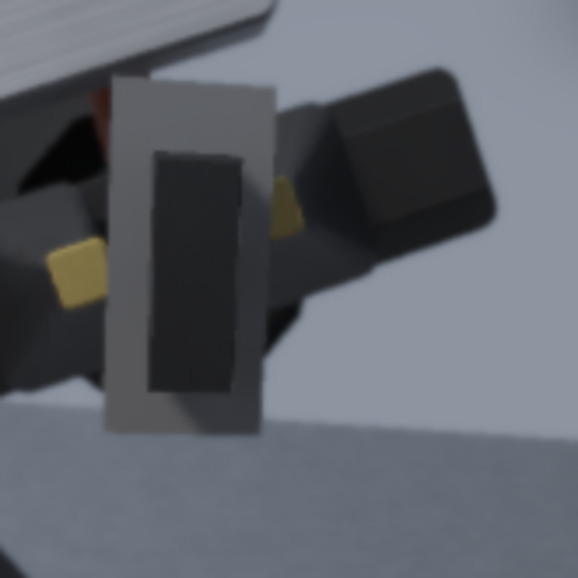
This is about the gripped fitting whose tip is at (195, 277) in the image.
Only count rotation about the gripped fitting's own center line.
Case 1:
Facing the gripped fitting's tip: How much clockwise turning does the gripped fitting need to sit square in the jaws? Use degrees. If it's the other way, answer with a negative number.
-21
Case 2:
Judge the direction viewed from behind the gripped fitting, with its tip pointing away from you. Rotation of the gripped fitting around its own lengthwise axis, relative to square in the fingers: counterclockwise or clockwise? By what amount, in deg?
Counterclockwise, 21 deg
